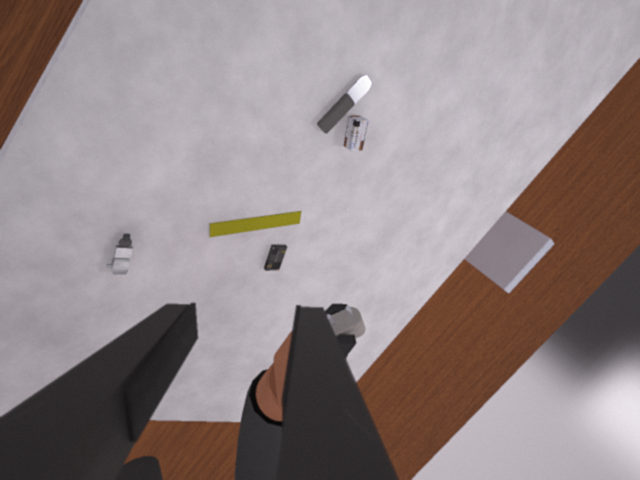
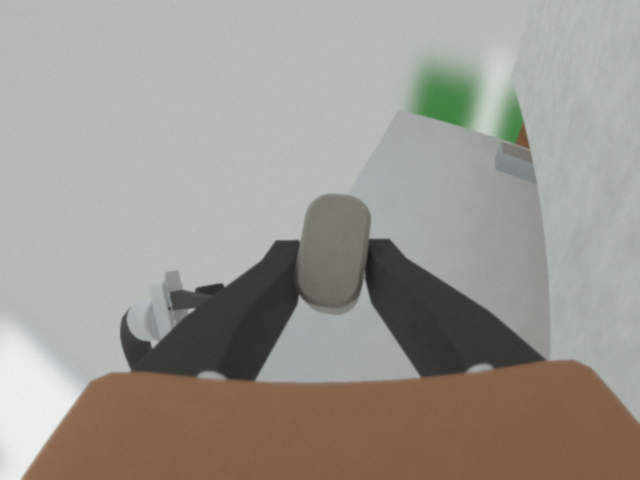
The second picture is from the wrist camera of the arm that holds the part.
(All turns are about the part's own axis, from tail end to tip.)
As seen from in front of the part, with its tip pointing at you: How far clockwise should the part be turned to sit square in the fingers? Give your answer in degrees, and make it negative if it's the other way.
10

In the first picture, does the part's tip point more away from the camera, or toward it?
Toward

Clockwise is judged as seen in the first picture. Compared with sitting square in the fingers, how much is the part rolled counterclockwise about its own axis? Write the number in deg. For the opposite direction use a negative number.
10
